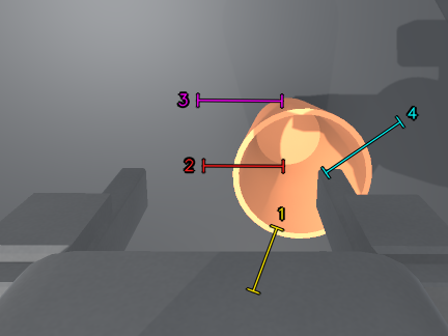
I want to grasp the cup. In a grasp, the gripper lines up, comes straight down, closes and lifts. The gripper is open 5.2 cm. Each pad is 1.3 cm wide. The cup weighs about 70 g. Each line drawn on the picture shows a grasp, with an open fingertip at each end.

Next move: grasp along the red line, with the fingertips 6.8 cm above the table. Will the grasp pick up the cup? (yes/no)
yes
